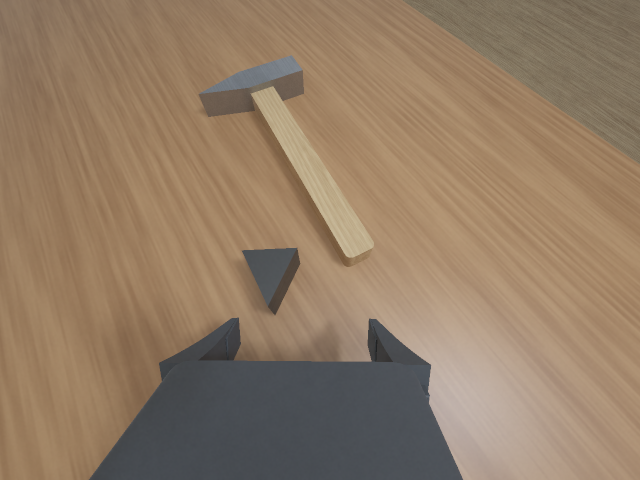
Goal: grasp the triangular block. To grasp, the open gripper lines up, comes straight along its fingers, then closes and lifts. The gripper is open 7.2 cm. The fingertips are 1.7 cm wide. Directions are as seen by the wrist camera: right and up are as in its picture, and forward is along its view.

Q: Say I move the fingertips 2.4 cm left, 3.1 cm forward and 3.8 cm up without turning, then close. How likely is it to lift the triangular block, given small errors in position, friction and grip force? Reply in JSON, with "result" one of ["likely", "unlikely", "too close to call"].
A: {"result": "too close to call"}

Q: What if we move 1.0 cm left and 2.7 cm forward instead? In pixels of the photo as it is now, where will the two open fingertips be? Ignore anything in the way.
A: (237, 317) and (346, 318)

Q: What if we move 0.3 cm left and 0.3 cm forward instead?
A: (235, 329) and (361, 330)

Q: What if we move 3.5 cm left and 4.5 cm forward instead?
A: (208, 310) and (308, 311)

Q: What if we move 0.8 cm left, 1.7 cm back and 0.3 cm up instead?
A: (214, 335) and (358, 336)

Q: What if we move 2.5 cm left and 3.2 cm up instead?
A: (195, 273) and (323, 274)

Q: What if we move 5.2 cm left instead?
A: (148, 330) and (275, 331)

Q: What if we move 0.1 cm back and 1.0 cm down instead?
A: (239, 348) and (368, 349)
